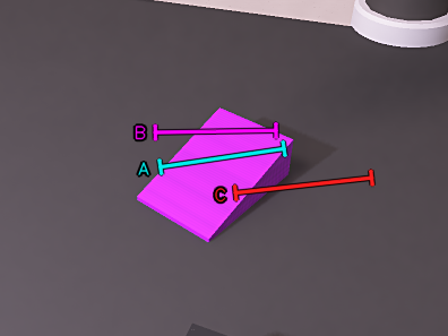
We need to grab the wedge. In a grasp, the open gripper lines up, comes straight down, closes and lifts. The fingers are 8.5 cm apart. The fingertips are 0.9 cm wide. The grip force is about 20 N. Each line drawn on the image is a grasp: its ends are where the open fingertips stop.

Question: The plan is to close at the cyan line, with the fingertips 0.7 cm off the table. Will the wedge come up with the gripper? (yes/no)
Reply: no
